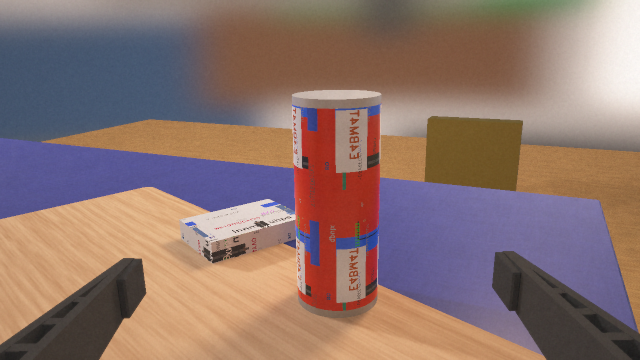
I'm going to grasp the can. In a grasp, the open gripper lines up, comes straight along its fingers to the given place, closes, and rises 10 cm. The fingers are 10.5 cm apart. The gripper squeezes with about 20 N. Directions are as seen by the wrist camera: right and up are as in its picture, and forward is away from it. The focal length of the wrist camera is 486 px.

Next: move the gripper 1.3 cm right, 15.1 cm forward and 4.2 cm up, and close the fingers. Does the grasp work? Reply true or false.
true

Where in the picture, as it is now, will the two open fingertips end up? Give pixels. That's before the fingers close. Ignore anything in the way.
(255, 158) and (427, 155)

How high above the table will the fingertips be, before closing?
9.6 cm
